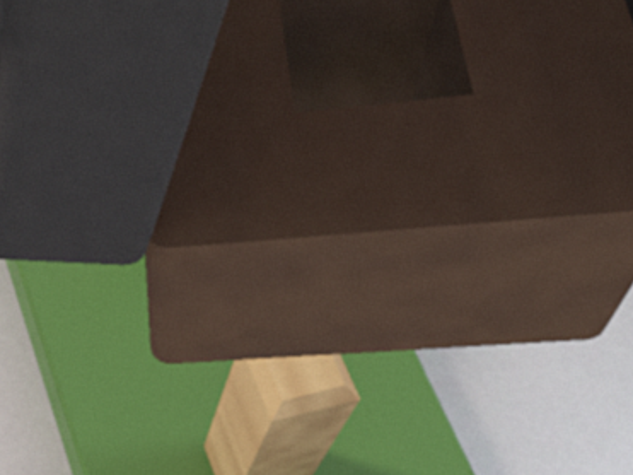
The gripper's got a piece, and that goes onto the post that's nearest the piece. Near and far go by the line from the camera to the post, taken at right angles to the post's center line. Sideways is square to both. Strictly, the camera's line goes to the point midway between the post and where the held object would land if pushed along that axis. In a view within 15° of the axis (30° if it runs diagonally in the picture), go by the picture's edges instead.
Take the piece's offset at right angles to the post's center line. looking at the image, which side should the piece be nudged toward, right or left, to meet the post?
right

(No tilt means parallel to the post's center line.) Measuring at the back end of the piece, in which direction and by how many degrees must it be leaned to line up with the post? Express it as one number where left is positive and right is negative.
-7°

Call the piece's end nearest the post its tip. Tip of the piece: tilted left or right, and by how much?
Right by 7°

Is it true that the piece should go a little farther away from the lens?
Yes

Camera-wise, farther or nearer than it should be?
Nearer

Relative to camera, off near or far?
Near

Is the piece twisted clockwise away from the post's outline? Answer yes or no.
Yes
